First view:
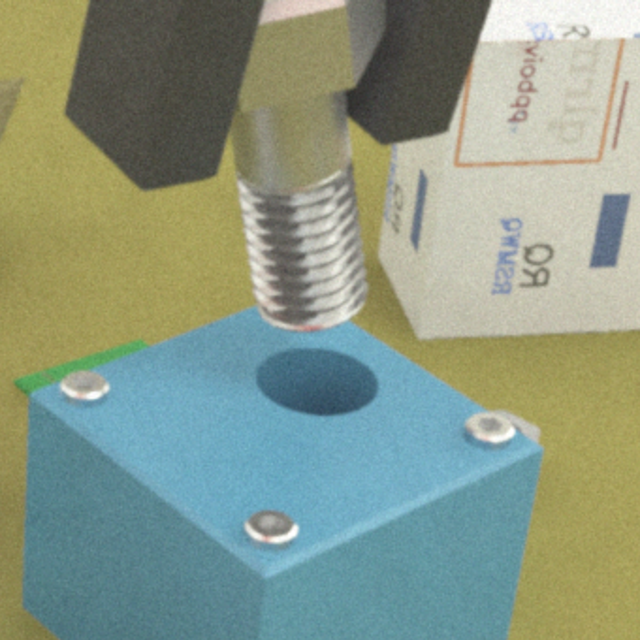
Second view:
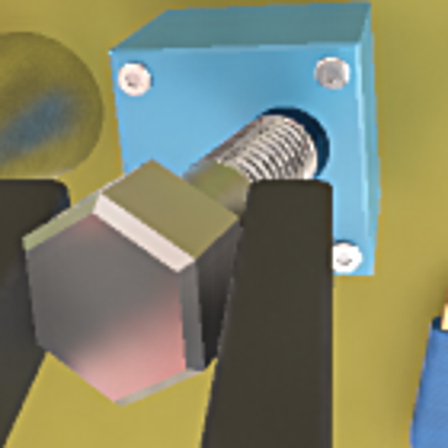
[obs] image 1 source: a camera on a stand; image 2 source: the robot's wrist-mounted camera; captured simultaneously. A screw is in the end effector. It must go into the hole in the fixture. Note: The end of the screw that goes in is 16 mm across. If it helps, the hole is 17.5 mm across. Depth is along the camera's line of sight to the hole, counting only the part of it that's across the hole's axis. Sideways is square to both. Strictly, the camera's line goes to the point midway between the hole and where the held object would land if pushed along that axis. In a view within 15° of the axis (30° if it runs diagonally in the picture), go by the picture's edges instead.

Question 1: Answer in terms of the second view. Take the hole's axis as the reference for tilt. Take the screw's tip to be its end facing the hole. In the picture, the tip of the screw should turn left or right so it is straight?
left
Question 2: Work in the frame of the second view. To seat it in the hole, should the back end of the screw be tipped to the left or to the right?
right
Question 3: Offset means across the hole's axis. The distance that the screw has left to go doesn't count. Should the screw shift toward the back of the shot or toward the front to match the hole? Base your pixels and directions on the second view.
Toward the back
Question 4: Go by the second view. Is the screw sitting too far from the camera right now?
No
